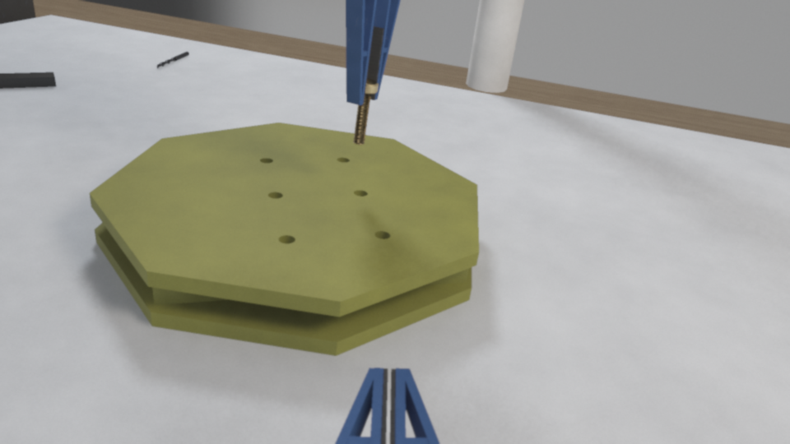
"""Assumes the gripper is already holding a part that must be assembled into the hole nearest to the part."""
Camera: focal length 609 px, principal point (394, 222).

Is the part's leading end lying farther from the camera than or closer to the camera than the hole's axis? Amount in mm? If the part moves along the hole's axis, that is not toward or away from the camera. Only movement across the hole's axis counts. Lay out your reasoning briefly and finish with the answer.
Lower end at (358, 142), hole at (360, 193)
Gap along the axis ≈ 25.4 mm
Pushed straight in, it lands at (354, 188)
Its miss has a component of 4.2 px farther from the camera
Scale that way ≈ 0.83 px/mm
Offset = 4.2 / 0.83 = 5.1 mm
Answer: 5.1 mm farther
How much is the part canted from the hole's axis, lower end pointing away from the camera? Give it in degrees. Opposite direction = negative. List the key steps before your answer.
If it were straight, the part would be seen about 69° from end-on
It's seen about 68° from end-on
Its tail end leans 69 - 68 = 1° closer to the camera, so its lower end points farther from the camera
Answer: 1
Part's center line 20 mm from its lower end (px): (363, 104)
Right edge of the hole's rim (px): (367, 193)
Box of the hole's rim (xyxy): [353, 190, 367, 196]
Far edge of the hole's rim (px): (360, 190)
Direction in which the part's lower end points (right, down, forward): [-0.15, 0.86, 0.48]
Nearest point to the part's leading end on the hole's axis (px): (365, 147)
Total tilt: 3°
